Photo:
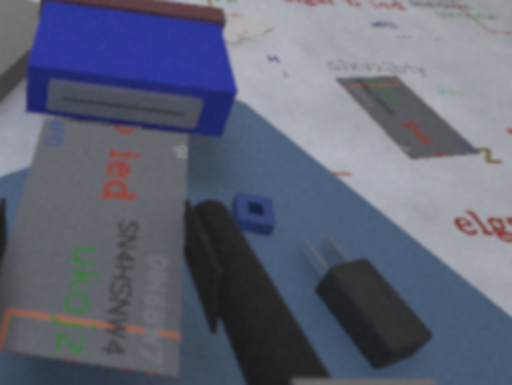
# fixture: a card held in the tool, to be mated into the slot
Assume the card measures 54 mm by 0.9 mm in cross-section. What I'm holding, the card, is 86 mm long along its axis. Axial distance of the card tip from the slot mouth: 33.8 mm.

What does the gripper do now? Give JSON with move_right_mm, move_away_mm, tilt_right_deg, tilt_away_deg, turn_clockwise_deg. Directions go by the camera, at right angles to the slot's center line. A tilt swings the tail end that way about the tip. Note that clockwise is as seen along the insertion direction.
{"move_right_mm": 3.2, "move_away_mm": 16.3, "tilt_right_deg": 6, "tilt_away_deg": -7, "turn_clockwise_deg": 6}
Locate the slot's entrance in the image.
(123,106)
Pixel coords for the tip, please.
(115,126)
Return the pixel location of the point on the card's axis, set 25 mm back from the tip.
(106,179)
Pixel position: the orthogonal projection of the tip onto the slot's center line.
(122,158)
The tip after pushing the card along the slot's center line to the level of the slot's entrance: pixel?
(117,75)
